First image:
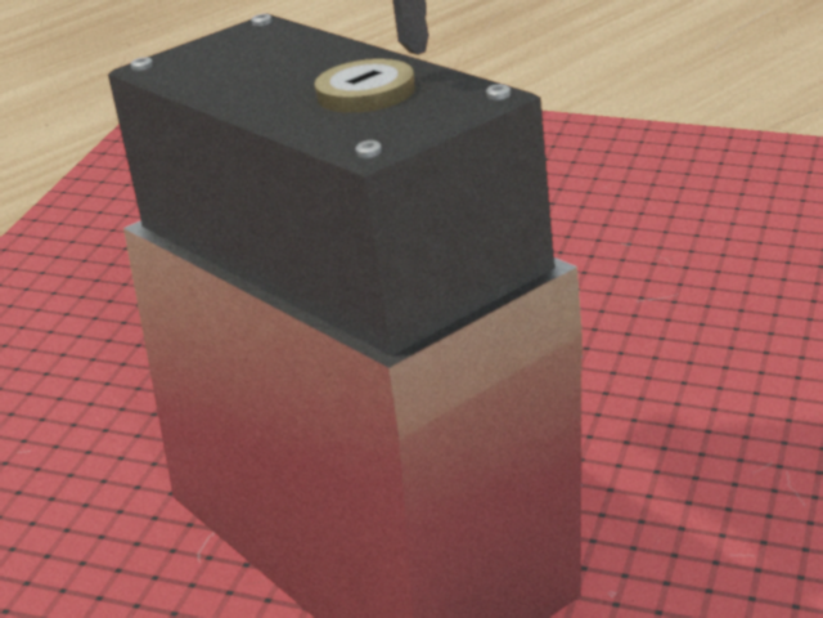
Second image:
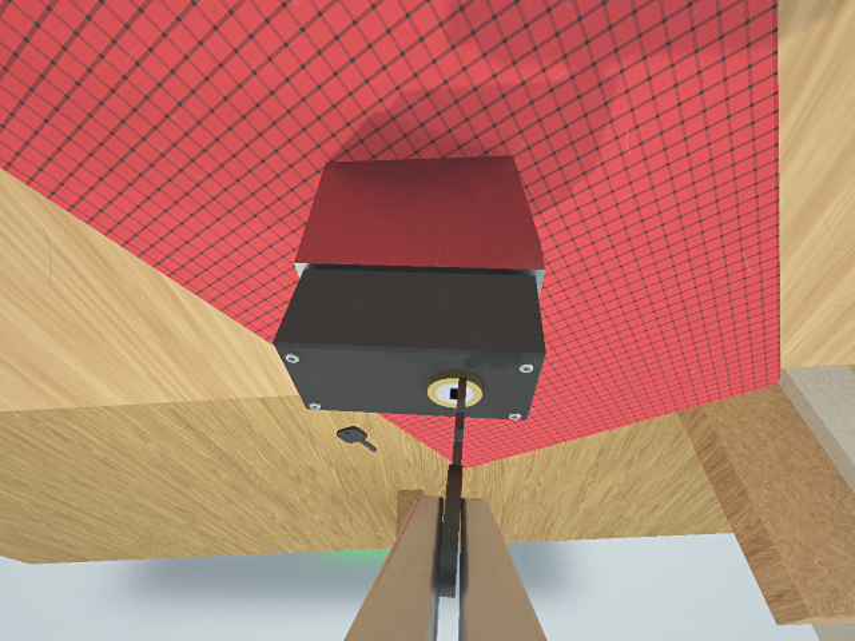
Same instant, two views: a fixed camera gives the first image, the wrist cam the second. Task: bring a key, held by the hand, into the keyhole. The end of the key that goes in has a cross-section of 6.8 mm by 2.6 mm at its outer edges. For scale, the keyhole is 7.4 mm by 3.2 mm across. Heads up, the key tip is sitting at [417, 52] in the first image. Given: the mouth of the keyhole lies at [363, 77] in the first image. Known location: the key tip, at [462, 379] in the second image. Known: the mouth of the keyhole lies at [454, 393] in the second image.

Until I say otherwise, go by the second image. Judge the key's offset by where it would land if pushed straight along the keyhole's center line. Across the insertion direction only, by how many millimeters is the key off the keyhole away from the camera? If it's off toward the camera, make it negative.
-11.4 mm

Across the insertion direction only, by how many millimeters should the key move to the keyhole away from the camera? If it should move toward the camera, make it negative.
+11.4 mm

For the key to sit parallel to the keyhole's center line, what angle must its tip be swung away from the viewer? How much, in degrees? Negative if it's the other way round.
-1

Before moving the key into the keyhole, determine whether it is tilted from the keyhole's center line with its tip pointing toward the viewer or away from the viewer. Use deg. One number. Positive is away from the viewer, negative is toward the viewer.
1

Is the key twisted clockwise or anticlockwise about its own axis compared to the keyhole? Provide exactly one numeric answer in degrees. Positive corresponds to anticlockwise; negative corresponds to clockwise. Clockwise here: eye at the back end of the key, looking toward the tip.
0

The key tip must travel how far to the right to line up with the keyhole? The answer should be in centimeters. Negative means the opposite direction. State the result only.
-0.25

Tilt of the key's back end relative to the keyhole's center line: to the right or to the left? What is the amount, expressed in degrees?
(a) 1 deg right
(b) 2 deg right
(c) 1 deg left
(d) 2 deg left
d

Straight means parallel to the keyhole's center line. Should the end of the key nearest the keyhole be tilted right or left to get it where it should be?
left
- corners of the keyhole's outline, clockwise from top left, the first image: [343, 81], [373, 69], [384, 72], [353, 85]
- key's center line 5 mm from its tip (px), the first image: [414, 27]
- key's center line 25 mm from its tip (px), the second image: [457, 454]
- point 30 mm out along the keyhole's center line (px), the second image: [450, 482]
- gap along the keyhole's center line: 0.17 cm
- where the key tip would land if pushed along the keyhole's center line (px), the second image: [463, 375]
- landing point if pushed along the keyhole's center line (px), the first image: [418, 61]

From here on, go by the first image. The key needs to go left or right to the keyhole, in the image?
Left

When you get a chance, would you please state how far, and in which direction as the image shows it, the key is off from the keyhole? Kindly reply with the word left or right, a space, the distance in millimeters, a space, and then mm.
right 10.7 mm

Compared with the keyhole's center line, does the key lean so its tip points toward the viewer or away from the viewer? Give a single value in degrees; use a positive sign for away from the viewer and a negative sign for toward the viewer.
-2

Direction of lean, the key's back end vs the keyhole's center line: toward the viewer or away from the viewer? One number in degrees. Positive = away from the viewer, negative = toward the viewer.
2

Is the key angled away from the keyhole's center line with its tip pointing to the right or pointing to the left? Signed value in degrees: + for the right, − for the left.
1
